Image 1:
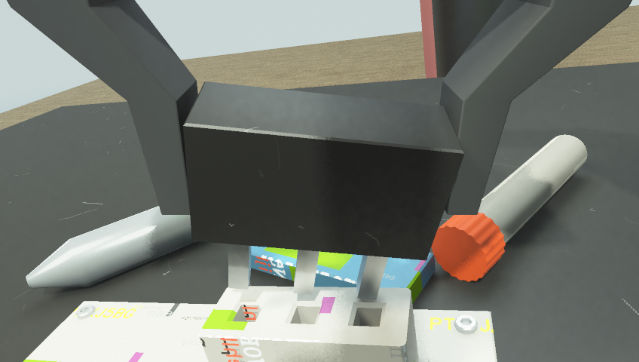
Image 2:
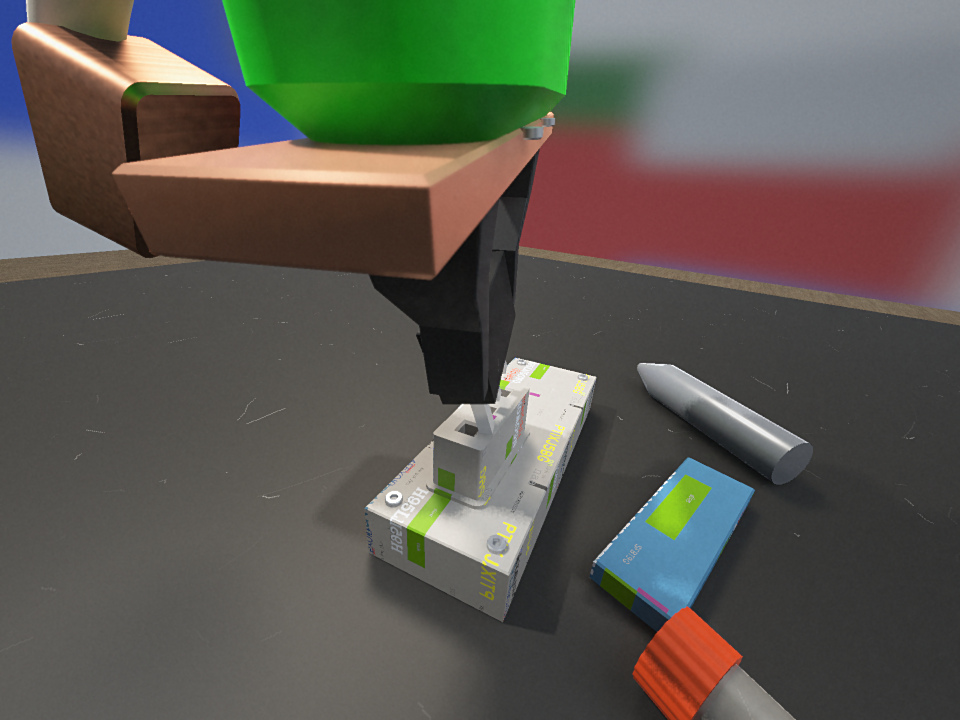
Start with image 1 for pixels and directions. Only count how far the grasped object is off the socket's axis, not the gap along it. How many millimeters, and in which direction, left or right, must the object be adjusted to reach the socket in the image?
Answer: 0.8 mm, left
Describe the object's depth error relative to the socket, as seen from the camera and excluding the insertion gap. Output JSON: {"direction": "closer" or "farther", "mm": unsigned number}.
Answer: {"direction": "farther", "mm": 2.0}
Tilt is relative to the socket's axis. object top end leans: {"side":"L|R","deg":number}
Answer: {"side":"R","deg":14}
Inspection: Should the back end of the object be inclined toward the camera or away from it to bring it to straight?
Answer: The back end should be inclined 15° away from the camera.
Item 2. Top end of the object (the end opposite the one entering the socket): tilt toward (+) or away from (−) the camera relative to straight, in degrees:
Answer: 15°
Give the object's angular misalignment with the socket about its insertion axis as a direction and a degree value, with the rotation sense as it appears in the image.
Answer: anticlockwise 13 deg
